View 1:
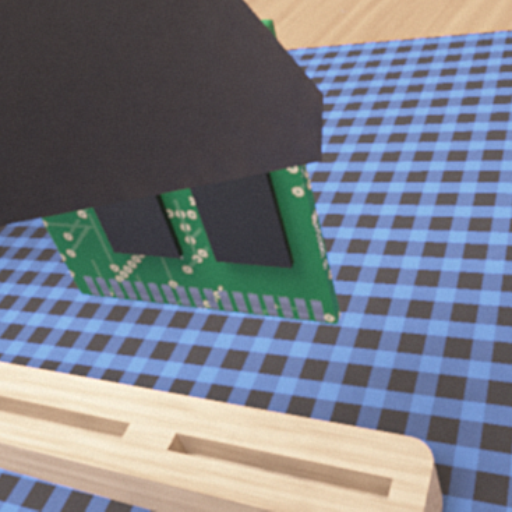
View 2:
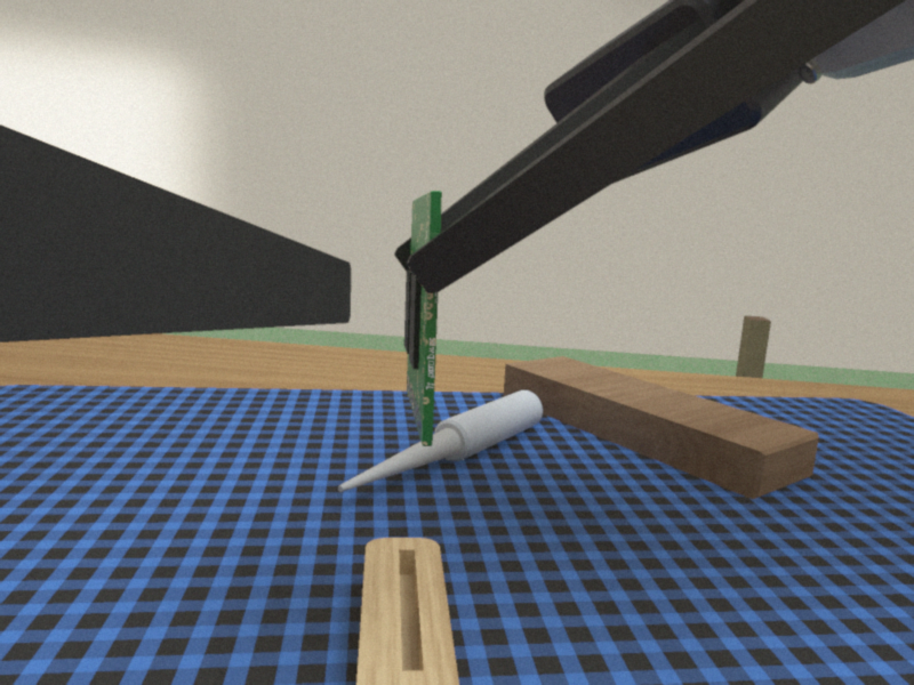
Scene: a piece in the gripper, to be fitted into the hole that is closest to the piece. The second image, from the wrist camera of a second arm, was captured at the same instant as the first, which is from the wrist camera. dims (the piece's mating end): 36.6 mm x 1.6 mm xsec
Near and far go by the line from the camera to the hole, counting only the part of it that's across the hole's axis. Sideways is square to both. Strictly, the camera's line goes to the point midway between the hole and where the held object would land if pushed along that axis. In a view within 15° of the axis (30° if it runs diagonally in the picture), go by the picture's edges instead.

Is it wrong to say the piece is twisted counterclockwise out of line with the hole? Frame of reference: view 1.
No

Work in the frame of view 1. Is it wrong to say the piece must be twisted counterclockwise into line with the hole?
Yes

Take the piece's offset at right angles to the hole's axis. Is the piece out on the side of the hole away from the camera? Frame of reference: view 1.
No

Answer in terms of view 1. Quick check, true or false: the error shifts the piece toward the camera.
True

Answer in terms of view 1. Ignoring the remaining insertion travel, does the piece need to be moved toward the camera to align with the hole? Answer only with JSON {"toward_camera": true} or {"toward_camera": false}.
{"toward_camera": false}

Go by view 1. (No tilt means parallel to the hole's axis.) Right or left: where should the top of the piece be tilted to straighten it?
left

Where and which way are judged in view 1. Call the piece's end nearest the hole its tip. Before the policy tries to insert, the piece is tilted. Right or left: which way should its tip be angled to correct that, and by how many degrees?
Right, 2 degrees

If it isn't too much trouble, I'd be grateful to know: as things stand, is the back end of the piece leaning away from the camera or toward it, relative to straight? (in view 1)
Toward

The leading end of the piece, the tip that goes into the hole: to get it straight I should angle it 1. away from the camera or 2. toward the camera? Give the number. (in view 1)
2

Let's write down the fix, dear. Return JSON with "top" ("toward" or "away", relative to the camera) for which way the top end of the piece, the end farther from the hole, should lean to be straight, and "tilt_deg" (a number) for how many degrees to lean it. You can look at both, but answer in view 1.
{"top": "away", "tilt_deg": 2}
